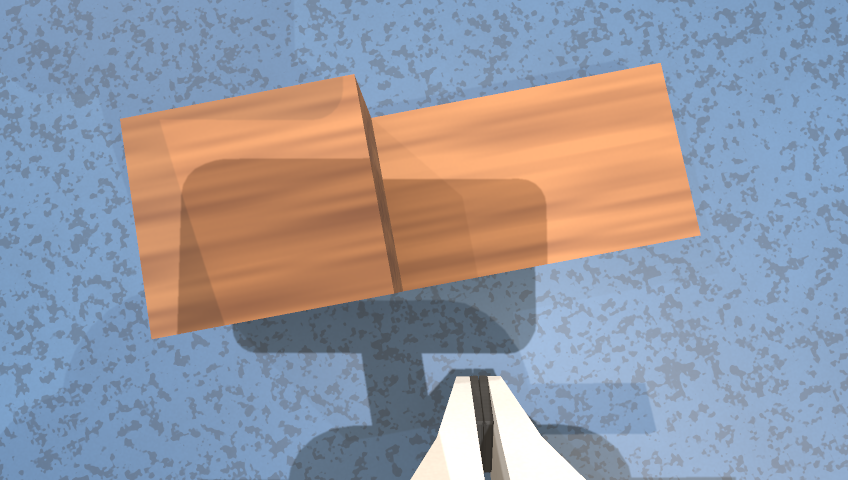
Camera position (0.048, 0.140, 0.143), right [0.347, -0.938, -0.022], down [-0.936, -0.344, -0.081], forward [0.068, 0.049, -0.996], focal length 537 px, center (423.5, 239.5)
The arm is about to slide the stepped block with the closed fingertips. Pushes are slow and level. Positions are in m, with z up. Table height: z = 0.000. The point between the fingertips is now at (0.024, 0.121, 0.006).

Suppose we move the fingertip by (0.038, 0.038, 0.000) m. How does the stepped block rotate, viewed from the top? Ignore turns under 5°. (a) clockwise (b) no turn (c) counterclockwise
c
